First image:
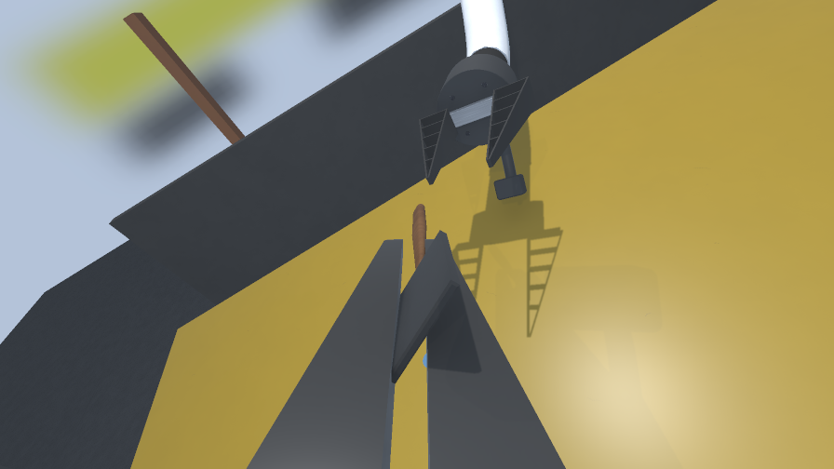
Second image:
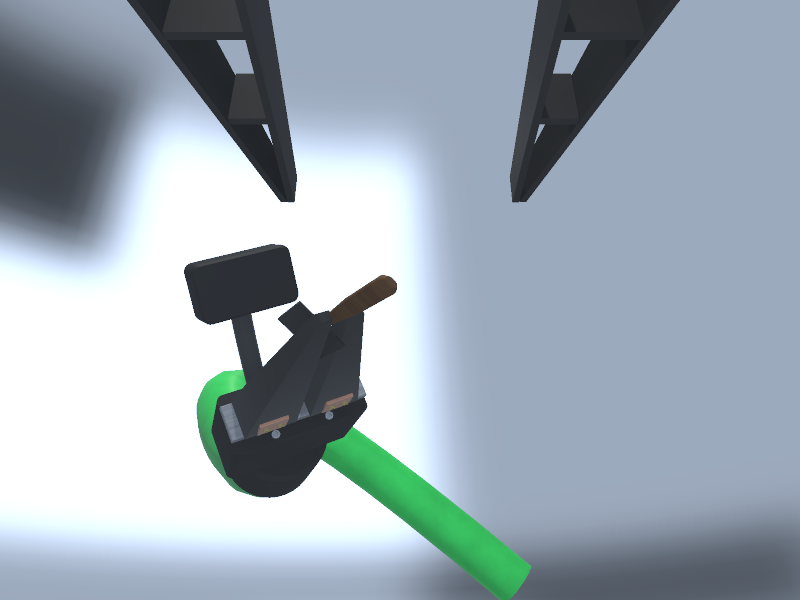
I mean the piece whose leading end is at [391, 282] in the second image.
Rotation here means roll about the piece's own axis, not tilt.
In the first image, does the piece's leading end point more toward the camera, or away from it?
Away
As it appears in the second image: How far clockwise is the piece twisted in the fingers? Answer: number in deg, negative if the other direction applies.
-29.7
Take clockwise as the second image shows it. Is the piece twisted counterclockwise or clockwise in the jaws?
Counterclockwise
